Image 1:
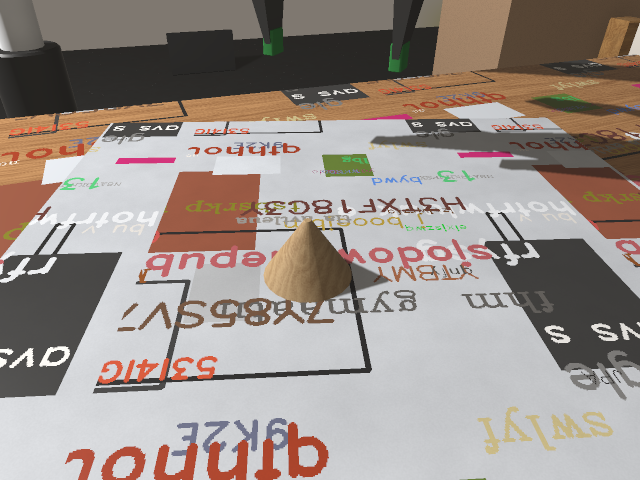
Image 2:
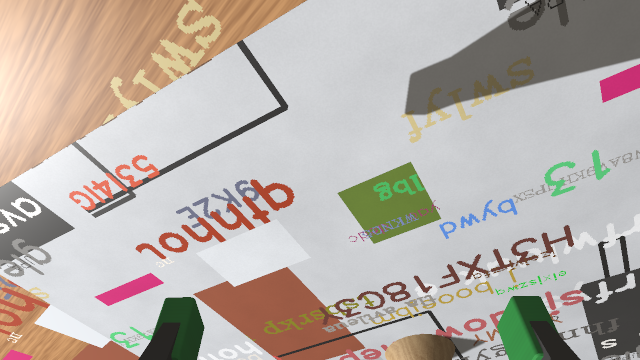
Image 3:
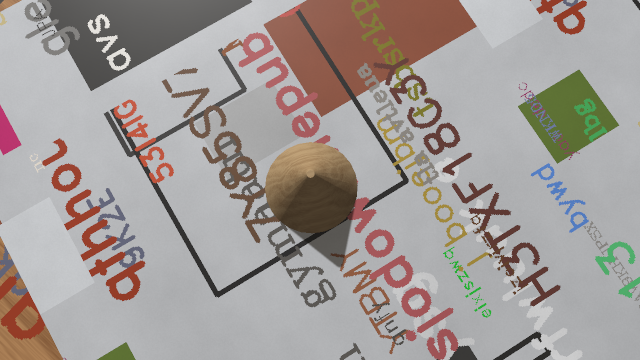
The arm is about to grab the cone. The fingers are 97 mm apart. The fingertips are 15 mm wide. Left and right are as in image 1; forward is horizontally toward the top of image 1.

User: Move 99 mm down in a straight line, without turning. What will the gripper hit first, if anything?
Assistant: The table
